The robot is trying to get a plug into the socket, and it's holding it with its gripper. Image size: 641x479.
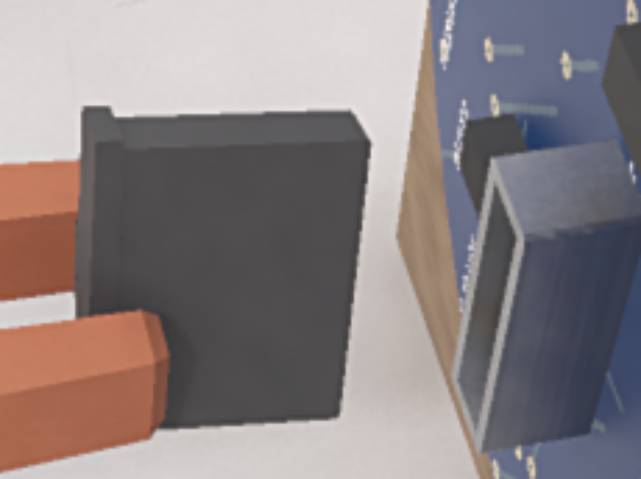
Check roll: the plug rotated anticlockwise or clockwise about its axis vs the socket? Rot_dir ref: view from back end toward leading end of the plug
Anticlockwise

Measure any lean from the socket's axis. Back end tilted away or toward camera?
toward

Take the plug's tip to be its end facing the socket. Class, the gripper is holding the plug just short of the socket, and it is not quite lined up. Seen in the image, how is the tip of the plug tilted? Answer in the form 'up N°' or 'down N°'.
down 6°

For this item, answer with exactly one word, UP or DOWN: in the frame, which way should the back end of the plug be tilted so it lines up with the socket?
DOWN

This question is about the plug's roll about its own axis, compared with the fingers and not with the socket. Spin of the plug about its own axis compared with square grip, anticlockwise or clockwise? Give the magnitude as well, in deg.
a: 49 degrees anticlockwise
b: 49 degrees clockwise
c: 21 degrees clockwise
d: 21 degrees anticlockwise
d

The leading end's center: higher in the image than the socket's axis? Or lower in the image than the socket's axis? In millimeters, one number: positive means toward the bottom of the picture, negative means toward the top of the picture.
-4.9

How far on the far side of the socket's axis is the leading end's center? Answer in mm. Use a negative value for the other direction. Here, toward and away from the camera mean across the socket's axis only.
3.1

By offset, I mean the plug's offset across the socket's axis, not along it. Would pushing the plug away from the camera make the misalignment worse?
Yes
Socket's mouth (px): (485, 313)
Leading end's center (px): (347, 268)
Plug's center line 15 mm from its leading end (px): (146, 278)
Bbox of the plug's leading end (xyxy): [324, 109, 373, 419]
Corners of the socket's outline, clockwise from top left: (495, 180), (517, 237), (476, 434), (457, 380)
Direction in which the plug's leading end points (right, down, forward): [0.97, -0.08, 0.23]
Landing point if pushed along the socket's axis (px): (464, 249)
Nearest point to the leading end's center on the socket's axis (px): (367, 333)
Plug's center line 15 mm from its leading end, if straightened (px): (147, 301)
